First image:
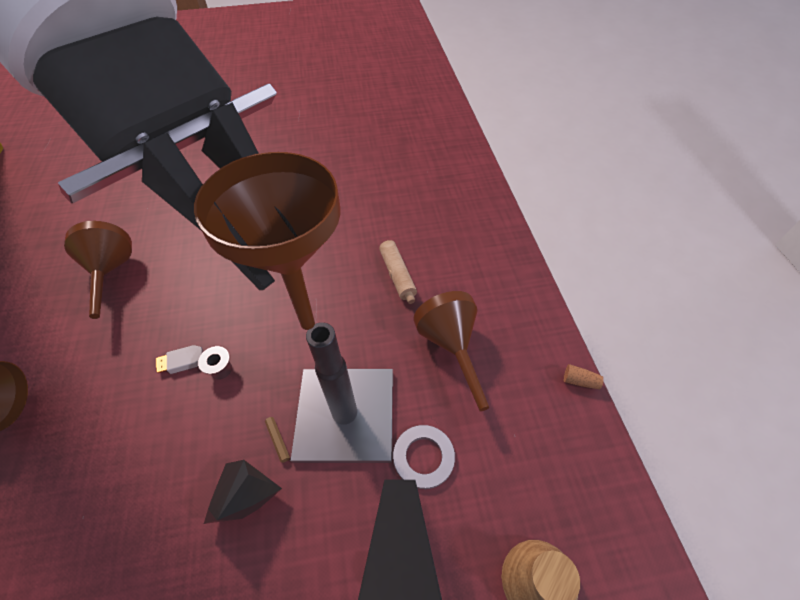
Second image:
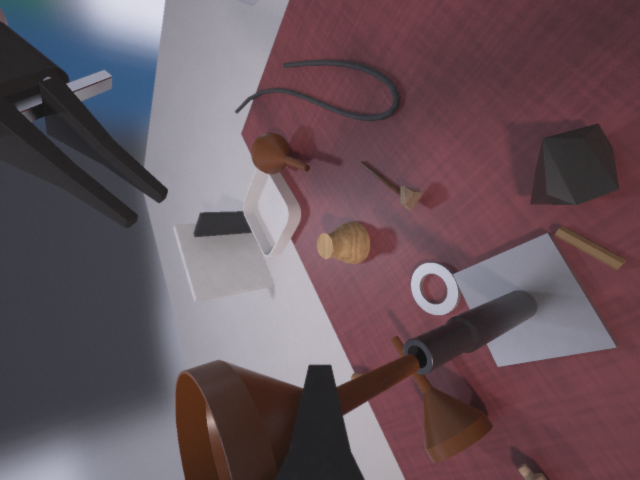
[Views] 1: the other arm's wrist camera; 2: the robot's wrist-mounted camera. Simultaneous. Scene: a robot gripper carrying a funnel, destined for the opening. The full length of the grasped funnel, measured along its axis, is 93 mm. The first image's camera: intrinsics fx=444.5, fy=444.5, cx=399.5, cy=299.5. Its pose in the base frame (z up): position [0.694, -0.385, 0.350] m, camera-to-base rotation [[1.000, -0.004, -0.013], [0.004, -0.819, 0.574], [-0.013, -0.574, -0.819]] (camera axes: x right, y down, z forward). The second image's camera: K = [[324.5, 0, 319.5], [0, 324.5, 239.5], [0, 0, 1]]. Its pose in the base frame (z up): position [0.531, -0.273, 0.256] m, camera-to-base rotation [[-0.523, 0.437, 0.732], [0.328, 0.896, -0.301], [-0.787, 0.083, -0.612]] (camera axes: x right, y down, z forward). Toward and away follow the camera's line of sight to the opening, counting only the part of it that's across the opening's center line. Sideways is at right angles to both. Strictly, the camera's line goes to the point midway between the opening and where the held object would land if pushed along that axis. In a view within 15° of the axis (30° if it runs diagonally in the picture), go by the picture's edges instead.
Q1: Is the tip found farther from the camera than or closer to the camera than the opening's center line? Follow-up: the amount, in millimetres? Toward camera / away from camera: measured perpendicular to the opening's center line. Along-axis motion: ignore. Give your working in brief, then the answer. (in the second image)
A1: The second image: tip at (411, 363), opening at (417, 356)
The first image: tip at (307, 323), opening at (320, 334)
Let g be the gap along the axis, d the offset away from the second image's camera, and s the offset downward in the second image
s ≈ 1.4 mm
In the second image it looks 3.4 mm out along the axis: 0.67 g + 0.74 d = 3.4
In the first image it looks -4.8 mm across the axis (right is positive): 0.98 d + 0.19 s = -4.8
Solving: g = 10.8 mm, d = -5.2 mm
So: Closer, 5.2 mm
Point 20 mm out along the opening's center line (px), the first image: (314, 315)
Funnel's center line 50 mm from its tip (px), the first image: (289, 266)
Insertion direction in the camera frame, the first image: [0.01, 0.57, 0.82]
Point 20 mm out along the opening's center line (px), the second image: (389, 370)
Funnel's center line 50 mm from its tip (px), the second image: (324, 408)
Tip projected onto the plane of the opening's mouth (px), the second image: (425, 355)
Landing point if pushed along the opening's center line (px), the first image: (311, 333)
